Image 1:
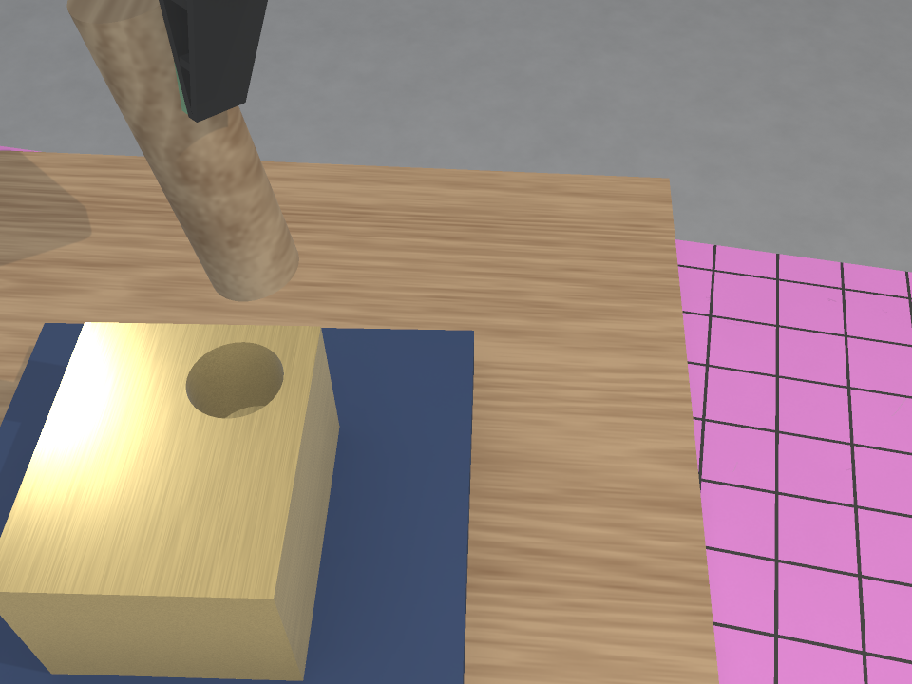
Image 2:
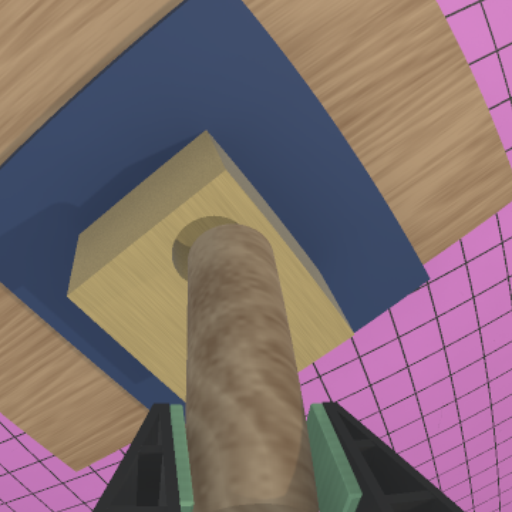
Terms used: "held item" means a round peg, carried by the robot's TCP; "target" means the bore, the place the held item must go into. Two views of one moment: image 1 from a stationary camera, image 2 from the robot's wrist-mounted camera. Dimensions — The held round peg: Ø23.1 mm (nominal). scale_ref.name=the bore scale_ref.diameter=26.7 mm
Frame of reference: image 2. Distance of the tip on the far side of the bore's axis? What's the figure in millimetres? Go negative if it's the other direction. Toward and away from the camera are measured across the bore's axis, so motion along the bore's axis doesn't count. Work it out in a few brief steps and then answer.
Image 2: tip at (230,261), bore at (212,253)
Image 1: tip at (255,267), bore at (235,379)
Let g be the gap along the axis, d the offset away from image 2's camera, and s the offset to the right in image 2
s ≈ 4.6 mm
In image 2 it looks 3.4 mm out along the axis: 0.47 g + 0.88 d - 0.02 s = 3.4
In image 1 it looks 25.8 mm out along the axis: 0.65 g - 0.53 d - 0.55 s = 25.8
Solving: g = 32.6 mm, d = -13.5 mm
Answer: -13.5

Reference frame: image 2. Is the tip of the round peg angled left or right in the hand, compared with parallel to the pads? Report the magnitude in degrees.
right, 5°

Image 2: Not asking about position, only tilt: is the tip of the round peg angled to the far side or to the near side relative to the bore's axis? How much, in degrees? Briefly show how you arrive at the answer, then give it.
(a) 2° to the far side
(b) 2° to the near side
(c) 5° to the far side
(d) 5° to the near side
Tip at (230,261)
50 mm back along its center line: (244,407)
If it were straight, that would be at (269,386)
The difference has a component of 15.5 px to the far side
At about 3.71 px/mm, that's 15.5 / 3.71 = 4.2 mm
Its back end leans asin(4.2 / 50) = 5° that way, so its tip points to the near side
Answer: d

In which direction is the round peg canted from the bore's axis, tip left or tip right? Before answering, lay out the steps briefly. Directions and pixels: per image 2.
Tip at (230,261)
50 mm back along its center line: (244,407)
If it were straight, that would be at (269,386)
The difference has a component of 29.7 px left
At about 5.17 px/mm, that's 29.7 / 5.17 = 5.7 mm
Its back end leans asin(5.7 / 50) = 7° that way, so its tip points right
Answer: right
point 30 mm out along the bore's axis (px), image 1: (212,304)
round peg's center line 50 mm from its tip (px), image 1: (181,108)
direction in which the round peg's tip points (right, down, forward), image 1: [0.15, 0.62, 0.77]
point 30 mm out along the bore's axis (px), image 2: (225,301)
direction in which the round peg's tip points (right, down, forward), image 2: [0.11, -0.61, 0.79]
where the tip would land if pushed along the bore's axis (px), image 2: (214,213)
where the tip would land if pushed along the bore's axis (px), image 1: (275,349)

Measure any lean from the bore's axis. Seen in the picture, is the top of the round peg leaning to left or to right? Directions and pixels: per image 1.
left

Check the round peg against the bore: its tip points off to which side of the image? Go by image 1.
Right

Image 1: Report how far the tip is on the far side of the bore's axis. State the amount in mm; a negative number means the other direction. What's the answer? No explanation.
6.5

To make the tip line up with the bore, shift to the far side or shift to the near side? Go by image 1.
near side
